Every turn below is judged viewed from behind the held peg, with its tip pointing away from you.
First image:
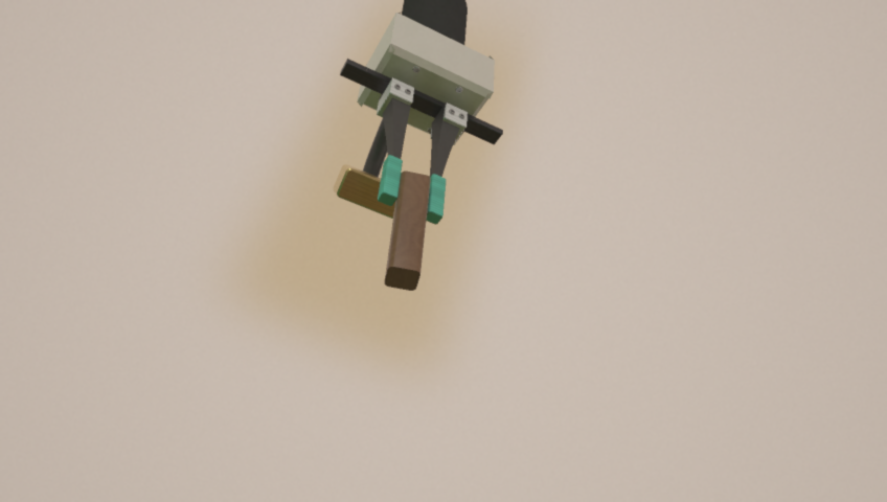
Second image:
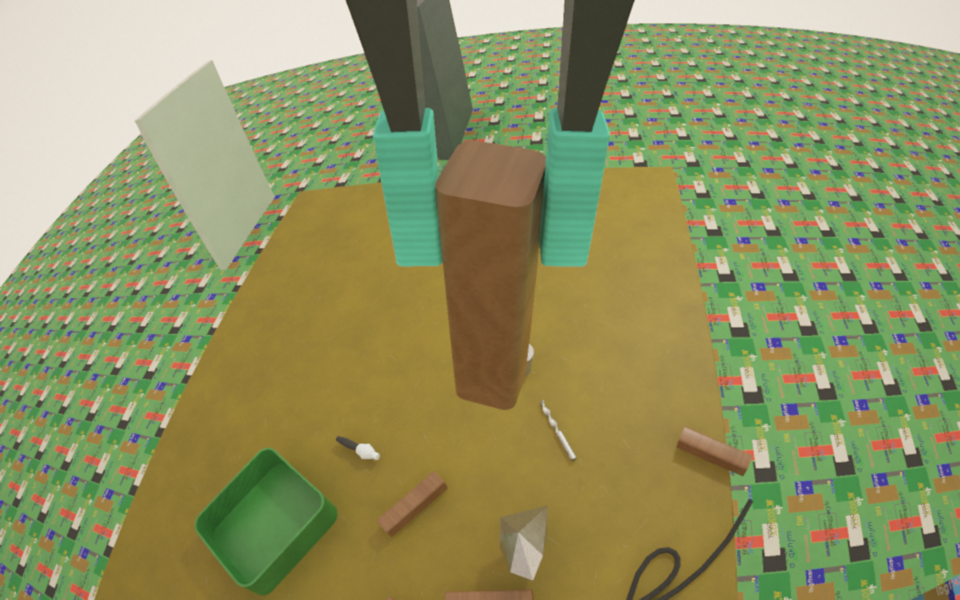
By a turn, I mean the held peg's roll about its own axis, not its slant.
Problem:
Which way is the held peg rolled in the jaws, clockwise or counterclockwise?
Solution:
Clockwise
